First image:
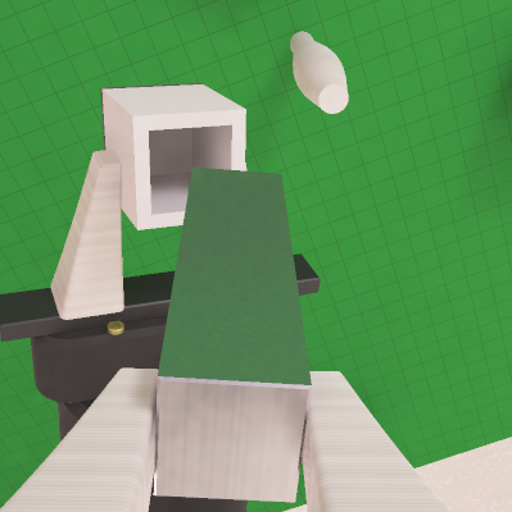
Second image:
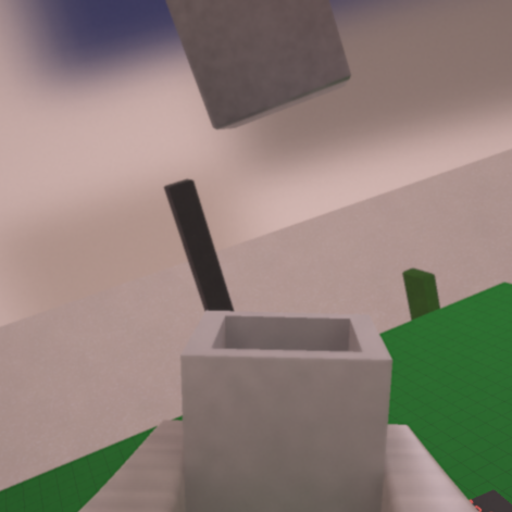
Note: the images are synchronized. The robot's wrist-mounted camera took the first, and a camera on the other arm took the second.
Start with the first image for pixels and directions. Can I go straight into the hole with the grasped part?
No. Tilt the grasped part's tail end 21 degrees to the right, pivoting on its tip. Turn it 3 degrees anticlockwise, as seen from its tail end. Then guide it straight in.

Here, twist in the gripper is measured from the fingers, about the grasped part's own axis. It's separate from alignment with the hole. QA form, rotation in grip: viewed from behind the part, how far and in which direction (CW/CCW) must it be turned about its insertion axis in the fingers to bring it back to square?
3° CCW

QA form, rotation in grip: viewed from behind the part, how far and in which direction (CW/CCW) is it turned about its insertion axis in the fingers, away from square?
3° CW
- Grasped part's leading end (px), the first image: (234, 211)
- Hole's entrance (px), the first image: (191, 170)
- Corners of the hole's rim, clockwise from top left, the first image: (148, 130), (232, 124), (231, 206), (151, 214)
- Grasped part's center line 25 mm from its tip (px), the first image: (233, 261)
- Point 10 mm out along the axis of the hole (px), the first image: (204, 181)
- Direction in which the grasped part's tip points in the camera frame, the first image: [-0.03, -0.46, 0.89]
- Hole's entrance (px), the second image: (287, 332)
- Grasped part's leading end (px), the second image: (285, 106)
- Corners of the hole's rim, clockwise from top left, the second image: (225, 315), (350, 318), (362, 352), (211, 348)
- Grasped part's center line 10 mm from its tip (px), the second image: (260, 28)
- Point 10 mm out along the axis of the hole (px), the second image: (288, 266)
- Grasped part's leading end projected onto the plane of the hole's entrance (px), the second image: (281, 331)
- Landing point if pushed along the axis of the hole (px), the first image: (188, 169)

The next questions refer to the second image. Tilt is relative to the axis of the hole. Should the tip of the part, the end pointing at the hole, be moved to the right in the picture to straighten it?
No

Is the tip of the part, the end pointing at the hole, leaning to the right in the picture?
Yes
